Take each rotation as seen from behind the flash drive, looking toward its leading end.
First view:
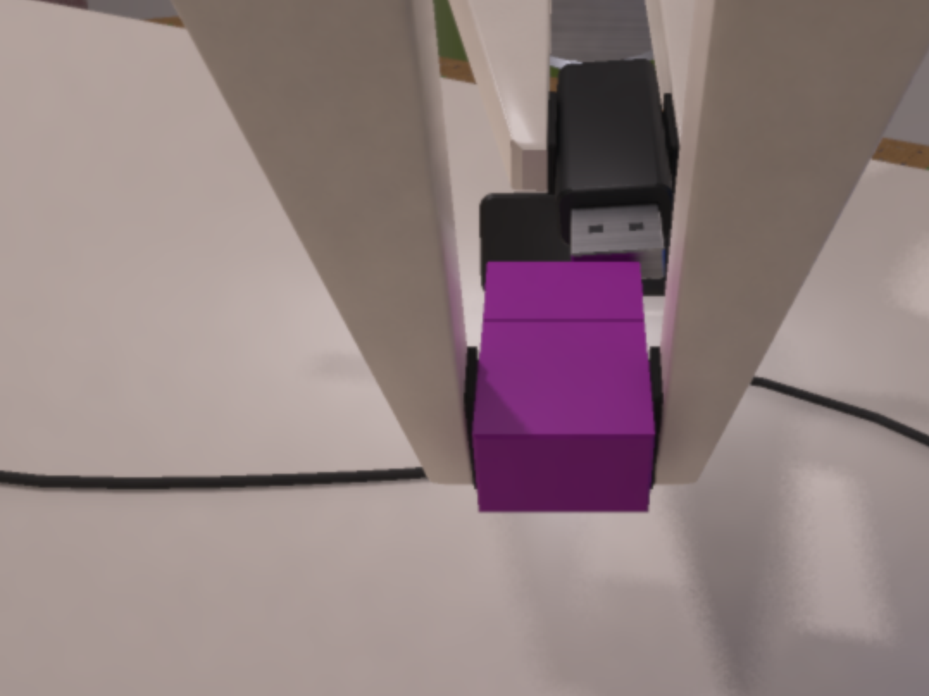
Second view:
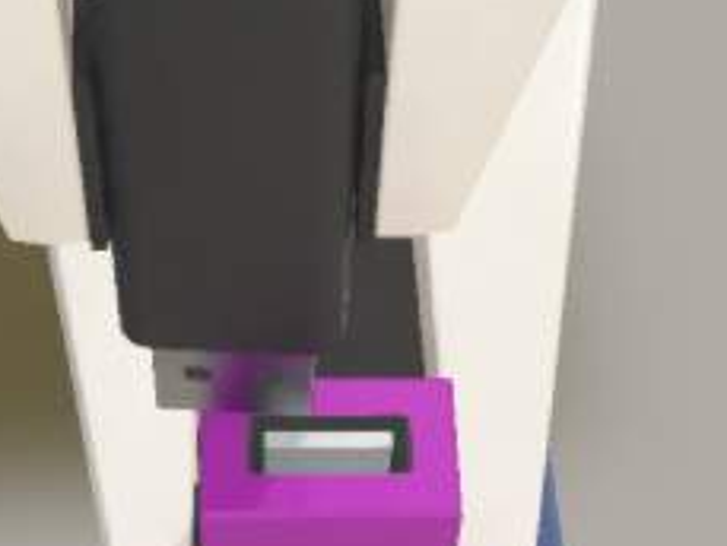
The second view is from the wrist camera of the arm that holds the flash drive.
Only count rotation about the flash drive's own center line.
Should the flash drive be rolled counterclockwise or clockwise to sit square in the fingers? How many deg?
counterclockwise, 5 degrees
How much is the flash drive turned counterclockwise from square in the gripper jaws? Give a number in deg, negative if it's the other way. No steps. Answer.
-5
